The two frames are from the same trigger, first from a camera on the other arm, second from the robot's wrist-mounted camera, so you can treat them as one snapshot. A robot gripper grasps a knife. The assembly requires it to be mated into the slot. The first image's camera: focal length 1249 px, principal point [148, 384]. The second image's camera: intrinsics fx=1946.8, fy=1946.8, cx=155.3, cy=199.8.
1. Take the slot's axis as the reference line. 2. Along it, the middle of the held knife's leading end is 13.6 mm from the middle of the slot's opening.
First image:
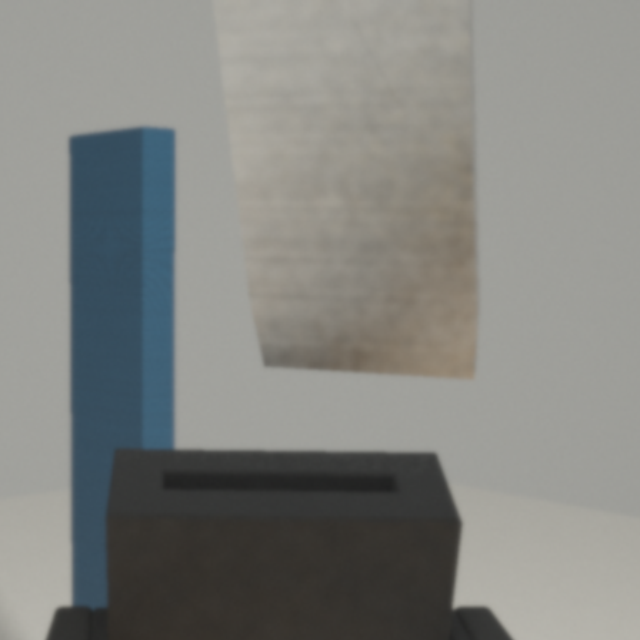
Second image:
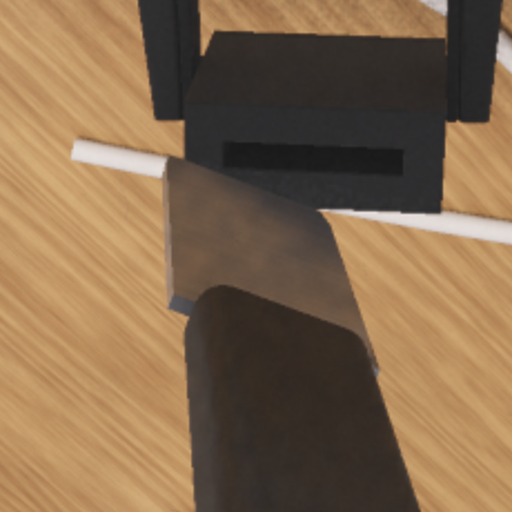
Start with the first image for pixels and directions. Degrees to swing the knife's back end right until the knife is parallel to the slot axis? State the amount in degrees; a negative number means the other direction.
8
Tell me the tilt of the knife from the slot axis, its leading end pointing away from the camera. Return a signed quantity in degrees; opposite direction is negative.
5
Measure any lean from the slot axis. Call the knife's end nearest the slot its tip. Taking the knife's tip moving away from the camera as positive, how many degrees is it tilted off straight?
5°
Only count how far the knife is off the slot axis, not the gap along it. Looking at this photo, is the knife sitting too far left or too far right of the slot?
It's sitting too far right.
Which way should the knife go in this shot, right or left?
It should go left.
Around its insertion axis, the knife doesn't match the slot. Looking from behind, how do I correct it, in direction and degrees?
Counter-clockwise by 21°
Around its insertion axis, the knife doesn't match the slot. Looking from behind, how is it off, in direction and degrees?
Clockwise by 21°
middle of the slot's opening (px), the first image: [279, 481]
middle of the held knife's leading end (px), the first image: [366, 371]
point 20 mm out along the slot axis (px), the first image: [286, 314]
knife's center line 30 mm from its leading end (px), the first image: [345, 96]
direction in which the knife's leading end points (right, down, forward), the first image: [0.15, 0.87, 0.47]
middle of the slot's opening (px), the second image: [312, 158]
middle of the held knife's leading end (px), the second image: [243, 185]
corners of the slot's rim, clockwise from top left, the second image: [223, 142], [403, 149], [402, 175], [223, 167]
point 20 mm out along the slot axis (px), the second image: [304, 204]
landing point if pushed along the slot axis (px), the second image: [252, 155]
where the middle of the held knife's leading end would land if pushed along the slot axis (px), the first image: [358, 482]
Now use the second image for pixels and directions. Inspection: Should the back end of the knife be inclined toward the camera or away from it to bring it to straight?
The back end should be inclined 6° away from the camera.
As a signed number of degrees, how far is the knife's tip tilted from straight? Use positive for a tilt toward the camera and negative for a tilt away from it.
-6°
